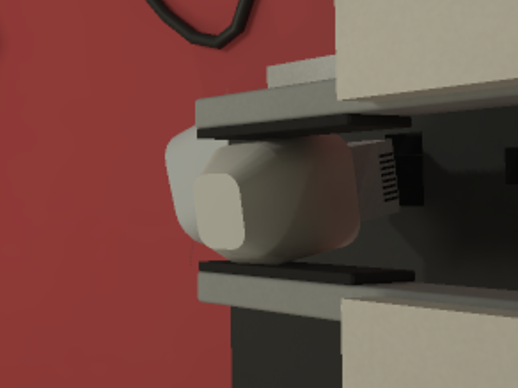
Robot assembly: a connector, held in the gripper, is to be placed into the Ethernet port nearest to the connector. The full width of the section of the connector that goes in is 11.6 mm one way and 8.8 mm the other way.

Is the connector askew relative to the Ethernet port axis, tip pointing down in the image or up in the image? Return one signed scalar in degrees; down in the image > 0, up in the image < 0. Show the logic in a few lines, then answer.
Tip at (378, 175)
30 mm back along its center line: (251, 204)
If it were straight, that would be at (233, 174)
The difference has a component of 28.9 px down in the image
At about 6.81 px/mm, that's 28.9 / 6.81 = 4.2 mm
Its tail end leans asin(4.2 / 30) = 8° that way, so its tip points up in the image
=> -8

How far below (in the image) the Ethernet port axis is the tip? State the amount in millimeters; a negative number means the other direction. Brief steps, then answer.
Tip at (378, 175), Ethernet port at (404, 169)
Gap along the axis ≈ 3.9 mm
Pushed straight in, it lands at (394, 176)
Its miss has a component of 6.3 px down in the image
Scale that way ≈ 6.15 px/mm
Offset = 6.3 / 6.15 = 1.0 mm
=> 1.0

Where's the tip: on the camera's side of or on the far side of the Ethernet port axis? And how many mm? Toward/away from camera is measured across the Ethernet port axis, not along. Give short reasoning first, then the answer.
Tip at (378, 175), Ethernet port at (404, 169)
Gap along the axis ≈ 3.9 mm
Pushed straight in, it lands at (394, 176)
Its miss has a component of 9.1 px away from the camera
Scale that way ≈ 5.32 px/mm
Offset = 9.1 / 5.32 = 1.7 mm
=> Far side, 1.7 mm

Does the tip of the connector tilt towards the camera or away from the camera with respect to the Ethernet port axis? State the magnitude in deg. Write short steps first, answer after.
Tip at (378, 175)
30 mm back along its center line: (251, 204)
If it were straight, that would be at (233, 174)
The difference has a component of 15.5 px towards the camera
At about 4.87 px/mm, that's 15.5 / 4.87 = 3.2 mm
Its tail end leans asin(3.2 / 30) = 6° that way, so its tip points away from the camera
=> Away, 6°
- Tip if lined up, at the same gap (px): (387, 169)
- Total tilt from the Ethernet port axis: 10°
